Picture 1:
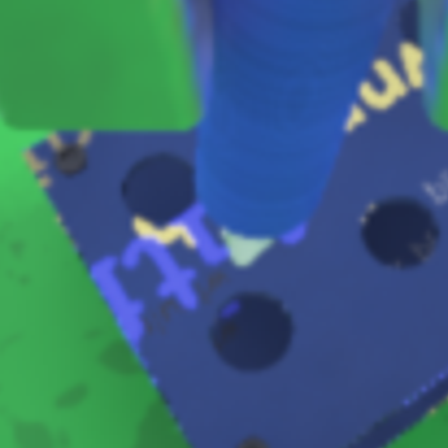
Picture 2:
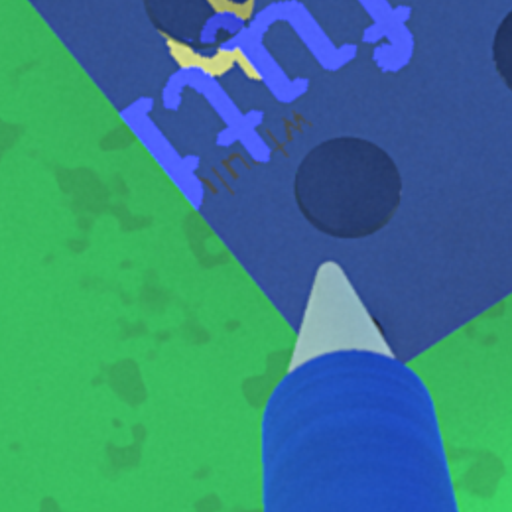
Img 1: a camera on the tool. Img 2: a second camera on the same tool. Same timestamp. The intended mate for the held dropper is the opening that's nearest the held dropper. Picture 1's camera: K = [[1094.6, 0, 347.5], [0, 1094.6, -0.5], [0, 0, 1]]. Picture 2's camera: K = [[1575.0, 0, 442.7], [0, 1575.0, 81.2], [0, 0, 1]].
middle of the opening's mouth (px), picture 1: [252, 330]
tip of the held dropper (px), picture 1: [241, 257]
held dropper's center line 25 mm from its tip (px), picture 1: [258, 183]
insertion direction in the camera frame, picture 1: [-0.03, 0.53, 0.85]
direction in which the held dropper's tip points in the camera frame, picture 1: [-0.15, 0.49, 0.86]
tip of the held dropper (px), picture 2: [329, 273]
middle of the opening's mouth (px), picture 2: [347, 188]
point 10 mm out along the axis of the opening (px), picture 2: [341, 221]
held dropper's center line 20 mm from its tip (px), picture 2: [343, 383]
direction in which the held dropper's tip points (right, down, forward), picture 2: [-0.12, -0.30, 0.95]
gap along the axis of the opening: 26 mm
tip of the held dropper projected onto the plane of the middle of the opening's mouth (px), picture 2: [347, 177]
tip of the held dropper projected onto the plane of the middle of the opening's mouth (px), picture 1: [252, 321]
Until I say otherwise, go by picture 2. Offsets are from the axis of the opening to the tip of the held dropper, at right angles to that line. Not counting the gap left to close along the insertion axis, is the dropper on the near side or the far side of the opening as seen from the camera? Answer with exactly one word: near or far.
near
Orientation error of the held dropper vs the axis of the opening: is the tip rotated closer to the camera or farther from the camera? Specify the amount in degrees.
1.0° closer
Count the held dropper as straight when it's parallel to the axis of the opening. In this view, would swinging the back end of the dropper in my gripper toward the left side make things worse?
No
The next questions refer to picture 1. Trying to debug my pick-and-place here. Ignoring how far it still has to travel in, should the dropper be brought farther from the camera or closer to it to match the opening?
Closer
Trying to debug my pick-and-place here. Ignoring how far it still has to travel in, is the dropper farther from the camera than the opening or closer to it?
Farther
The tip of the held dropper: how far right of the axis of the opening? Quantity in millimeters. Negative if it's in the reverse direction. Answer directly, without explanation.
0
